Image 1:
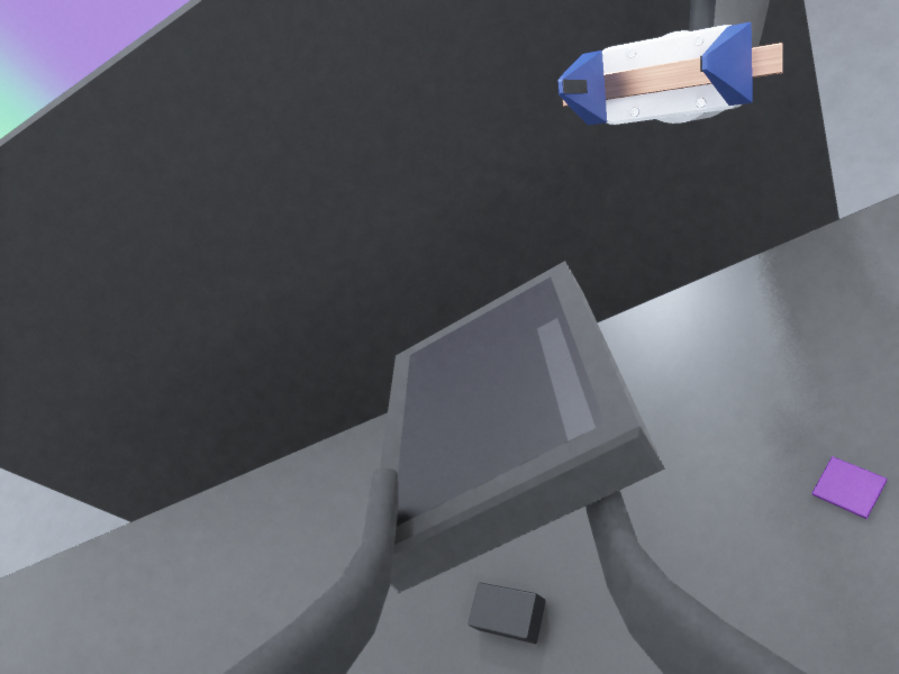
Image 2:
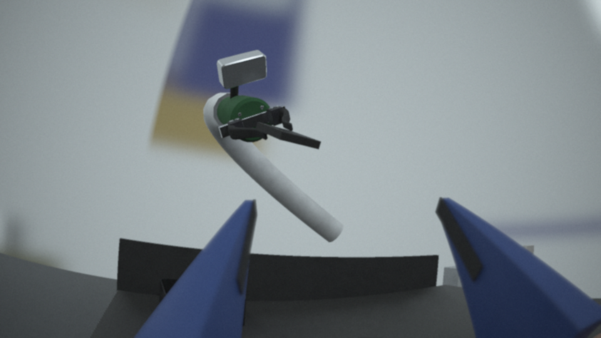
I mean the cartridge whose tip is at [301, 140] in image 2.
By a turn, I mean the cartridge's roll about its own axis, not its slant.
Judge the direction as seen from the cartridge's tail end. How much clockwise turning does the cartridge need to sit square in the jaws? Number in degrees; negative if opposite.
32

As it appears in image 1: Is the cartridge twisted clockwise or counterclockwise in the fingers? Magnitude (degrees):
Counterclockwise, 32°
